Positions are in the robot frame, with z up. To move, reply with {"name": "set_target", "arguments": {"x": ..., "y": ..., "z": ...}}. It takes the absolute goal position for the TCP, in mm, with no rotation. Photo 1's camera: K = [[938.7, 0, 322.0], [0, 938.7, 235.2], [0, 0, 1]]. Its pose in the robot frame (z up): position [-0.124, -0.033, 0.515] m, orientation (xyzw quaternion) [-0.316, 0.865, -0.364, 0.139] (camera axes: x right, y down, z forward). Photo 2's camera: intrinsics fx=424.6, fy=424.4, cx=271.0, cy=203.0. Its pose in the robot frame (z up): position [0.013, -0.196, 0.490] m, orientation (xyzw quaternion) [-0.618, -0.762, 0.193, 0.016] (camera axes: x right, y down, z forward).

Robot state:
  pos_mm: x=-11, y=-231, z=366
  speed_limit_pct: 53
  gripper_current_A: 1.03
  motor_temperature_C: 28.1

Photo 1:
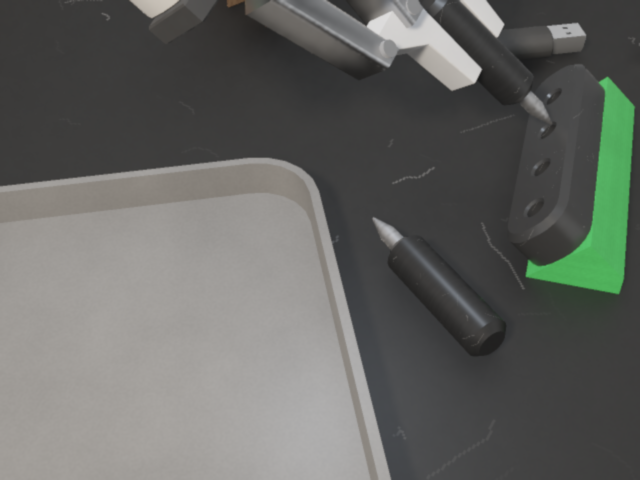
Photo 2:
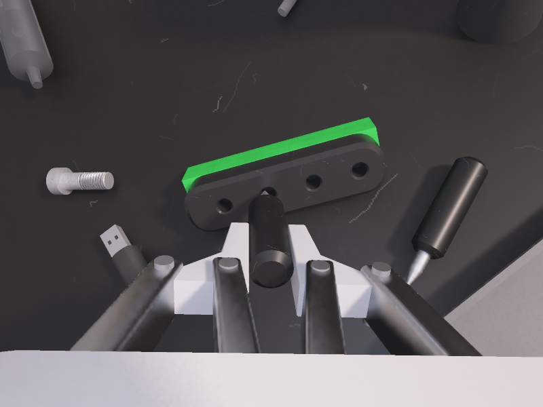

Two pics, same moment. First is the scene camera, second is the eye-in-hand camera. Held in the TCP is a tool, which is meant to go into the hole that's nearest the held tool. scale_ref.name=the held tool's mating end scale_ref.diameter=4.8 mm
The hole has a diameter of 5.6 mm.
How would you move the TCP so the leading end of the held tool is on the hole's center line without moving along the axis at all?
{"name": "set_target", "arguments": {"x": -10, "y": -230, "z": 364}}
